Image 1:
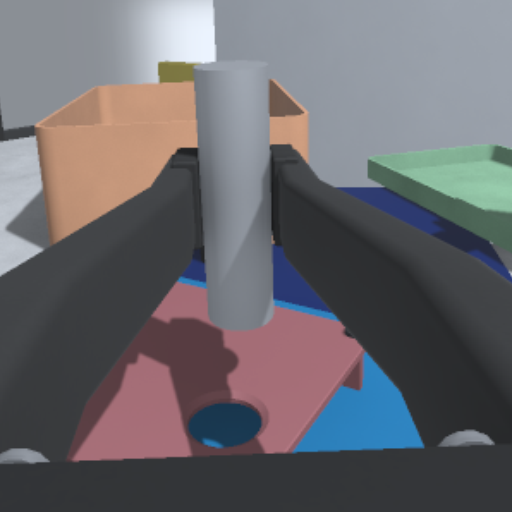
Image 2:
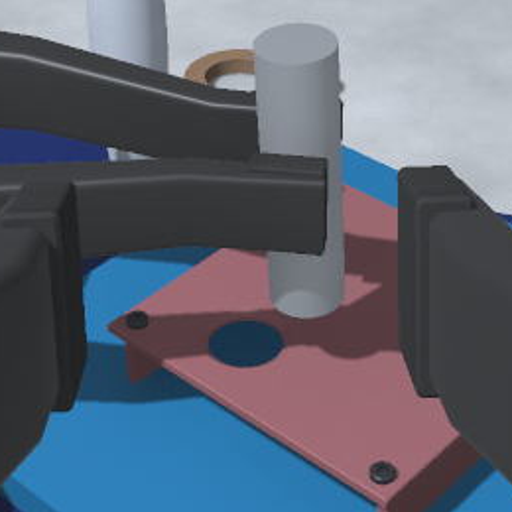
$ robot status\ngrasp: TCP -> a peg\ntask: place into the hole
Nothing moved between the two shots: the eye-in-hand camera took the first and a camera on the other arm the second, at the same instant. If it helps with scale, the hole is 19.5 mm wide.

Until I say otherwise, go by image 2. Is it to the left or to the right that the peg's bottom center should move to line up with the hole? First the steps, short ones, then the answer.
Bottom at (307, 293), hole at (245, 337)
Gap along the axis ≈ 20.9 mm
Pushed straight in, it lands at (306, 358)
Its miss has a component of 60.6 px to the right
Scale that way ≈ 3.97 px/mm
Offset = 60.6 / 3.97 = 15.3 mm
Answer: Left

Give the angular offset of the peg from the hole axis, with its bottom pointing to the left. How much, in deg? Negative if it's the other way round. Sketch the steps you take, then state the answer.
Bottom at (307, 293)
50 mm back along its center line: (298, 116)
If it were straight, that would be at (309, 116)
The difference has a component of 10.6 px to the left
At about 4.59 px/mm, that's 10.6 / 4.59 = 2.3 mm
Its top leans asin(2.3 / 50) = 3° that way, so its bottom points to the right
Answer: -3

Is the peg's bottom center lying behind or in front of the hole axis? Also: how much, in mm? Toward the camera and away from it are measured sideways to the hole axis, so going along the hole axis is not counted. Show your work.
Image 2: bottom at (307, 293), hole at (245, 337)
Image 1: bottom at (241, 312), hole at (224, 417)
Let g be the gap along the axis, d the offset away from image 2's camera, and s the offset to the right in image 2
s ≈ 15.3 mm
In image 2 it looks 10.2 mm out along the axis: 0.75 g + 0.66 d - 0.02 s = 10.2
In image 1 it looks 6.0 mm across the axis (right is positive): -0.99 d - 0.12 s = 6.0
Solving: g = 21.0 mm, d = -7.9 mm
Answer: 7.9 mm in front

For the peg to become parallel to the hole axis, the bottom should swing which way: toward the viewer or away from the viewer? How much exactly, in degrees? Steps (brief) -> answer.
If it were straight, the peg would be seen about 50° from end-on
It's seen about 51° from end-on
Its top leans 51 - 50 = 1° away from the viewer, so its bottom points toward the viewer
Answer: 1° away
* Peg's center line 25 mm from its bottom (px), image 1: (237, 229)
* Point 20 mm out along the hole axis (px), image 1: (221, 348)
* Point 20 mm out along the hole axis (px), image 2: (244, 276)
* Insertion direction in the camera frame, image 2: [0.02, 0.79, 0.61]
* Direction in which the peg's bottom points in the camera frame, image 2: [0.07, 0.80, 0.60]
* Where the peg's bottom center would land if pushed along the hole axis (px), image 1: (243, 379)
